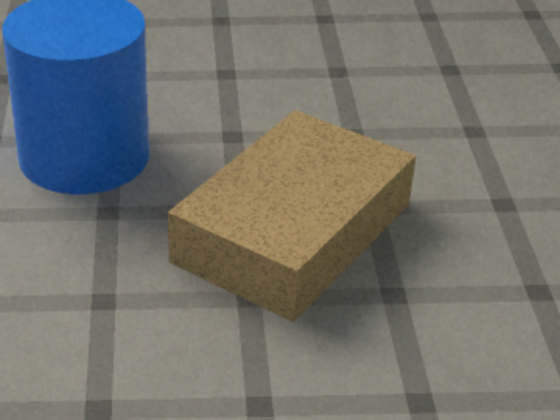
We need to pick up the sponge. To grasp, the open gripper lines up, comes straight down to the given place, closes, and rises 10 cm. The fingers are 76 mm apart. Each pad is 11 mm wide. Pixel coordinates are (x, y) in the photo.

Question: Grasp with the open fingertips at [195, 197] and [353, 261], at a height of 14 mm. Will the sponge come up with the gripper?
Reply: Yes
